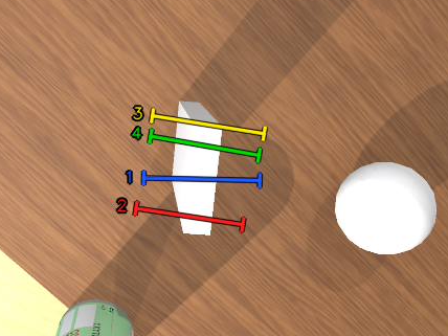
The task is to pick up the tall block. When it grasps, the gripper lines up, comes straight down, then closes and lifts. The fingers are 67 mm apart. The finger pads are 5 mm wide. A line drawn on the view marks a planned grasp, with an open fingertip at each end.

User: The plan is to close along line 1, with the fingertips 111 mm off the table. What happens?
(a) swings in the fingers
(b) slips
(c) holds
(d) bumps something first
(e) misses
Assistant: c
